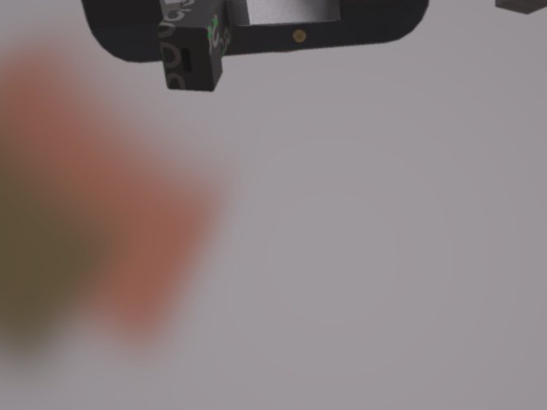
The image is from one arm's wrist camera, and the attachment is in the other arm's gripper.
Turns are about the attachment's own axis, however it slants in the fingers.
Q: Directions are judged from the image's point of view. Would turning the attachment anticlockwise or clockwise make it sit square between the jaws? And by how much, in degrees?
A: 7° anticlockwise
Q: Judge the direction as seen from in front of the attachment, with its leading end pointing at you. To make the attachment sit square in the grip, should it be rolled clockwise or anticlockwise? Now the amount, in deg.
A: 7° anticlockwise
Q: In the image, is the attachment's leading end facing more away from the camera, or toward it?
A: Toward
